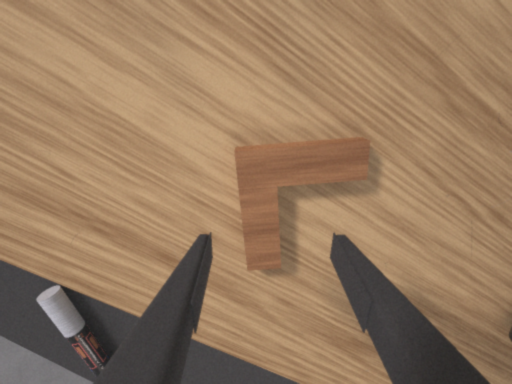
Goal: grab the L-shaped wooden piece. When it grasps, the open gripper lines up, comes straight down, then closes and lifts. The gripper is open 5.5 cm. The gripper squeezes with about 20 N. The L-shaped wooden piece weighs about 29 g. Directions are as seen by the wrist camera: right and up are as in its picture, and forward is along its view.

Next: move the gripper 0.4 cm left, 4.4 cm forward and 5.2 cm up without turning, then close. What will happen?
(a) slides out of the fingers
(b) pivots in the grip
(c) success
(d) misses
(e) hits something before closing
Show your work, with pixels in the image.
Open fingertips: [218, 147] and [305, 148]
Their height above the table: 0.8 cm
Way in: a finger hits the L-shaped wooden piece at [307, 145].
Answer: e

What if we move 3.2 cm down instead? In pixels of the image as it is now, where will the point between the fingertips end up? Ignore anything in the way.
[272, 314]

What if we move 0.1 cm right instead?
[274, 245]

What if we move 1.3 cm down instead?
[273, 274]

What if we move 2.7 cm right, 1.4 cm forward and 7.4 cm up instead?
[323, 95]
